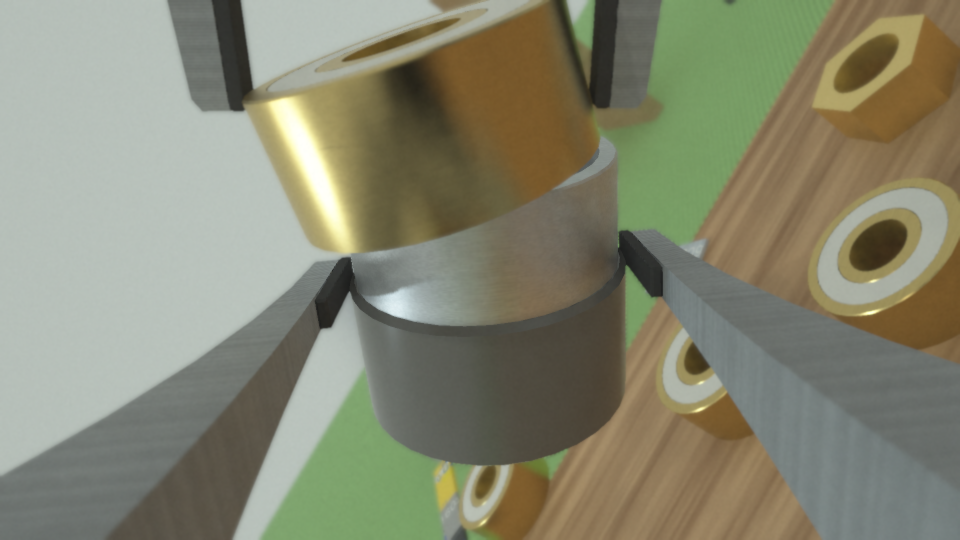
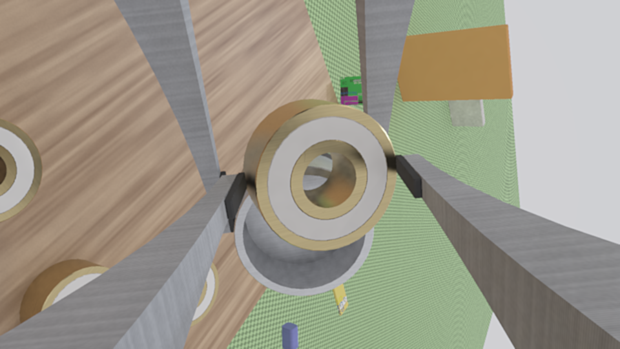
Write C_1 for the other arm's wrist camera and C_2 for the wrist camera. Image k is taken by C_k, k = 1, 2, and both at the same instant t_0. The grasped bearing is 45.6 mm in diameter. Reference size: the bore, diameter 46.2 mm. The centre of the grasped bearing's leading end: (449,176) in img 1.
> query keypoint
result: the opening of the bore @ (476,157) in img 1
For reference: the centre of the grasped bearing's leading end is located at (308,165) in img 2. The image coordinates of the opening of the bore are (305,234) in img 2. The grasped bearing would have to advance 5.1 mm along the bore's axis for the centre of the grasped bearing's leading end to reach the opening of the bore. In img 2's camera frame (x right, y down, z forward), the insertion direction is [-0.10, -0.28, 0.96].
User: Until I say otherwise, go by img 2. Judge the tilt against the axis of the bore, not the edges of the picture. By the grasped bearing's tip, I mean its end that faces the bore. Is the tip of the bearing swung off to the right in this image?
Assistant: No.

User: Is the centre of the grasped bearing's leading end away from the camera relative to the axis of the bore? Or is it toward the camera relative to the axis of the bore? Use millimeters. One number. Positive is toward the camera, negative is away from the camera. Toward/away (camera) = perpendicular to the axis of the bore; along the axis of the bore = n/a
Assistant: 26.8

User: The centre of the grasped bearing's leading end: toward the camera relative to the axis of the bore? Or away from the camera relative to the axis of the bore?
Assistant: Toward

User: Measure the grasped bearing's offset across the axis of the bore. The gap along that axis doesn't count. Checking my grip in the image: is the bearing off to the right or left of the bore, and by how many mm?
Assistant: Right, 7.7 mm

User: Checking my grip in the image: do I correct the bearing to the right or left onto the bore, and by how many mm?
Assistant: Left, 7.7 mm
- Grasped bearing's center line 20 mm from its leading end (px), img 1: (402,43)
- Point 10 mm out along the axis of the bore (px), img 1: (470,103)
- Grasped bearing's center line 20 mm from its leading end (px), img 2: (329,180)
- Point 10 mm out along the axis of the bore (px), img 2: (307,246)
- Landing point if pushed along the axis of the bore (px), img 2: (307,162)
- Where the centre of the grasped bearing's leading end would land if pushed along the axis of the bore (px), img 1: (453,209)

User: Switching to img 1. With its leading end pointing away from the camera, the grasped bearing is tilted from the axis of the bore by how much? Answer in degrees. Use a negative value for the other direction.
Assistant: 0.1
